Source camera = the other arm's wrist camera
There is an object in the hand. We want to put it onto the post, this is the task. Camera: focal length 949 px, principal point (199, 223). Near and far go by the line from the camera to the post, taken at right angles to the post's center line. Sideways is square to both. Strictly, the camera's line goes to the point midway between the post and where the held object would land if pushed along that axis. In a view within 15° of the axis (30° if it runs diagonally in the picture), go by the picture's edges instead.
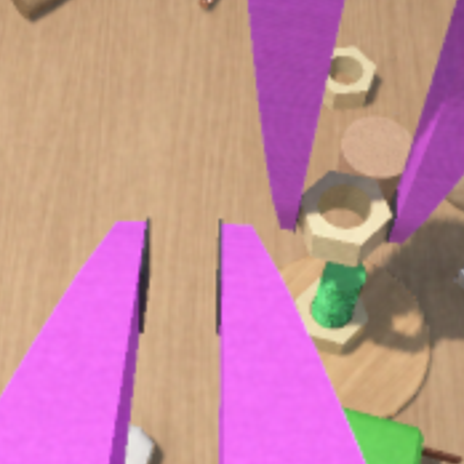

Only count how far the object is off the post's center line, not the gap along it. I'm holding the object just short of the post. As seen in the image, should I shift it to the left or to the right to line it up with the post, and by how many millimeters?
To the right, 5.8 mm
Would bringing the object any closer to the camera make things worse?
Yes
